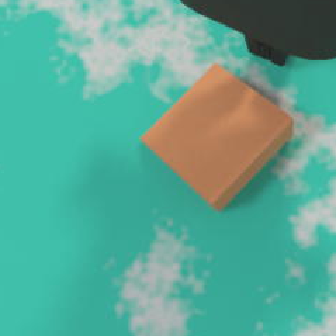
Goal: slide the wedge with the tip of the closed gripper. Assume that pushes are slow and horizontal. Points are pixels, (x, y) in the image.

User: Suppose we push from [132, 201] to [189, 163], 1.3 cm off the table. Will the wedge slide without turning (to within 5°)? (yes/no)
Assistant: yes
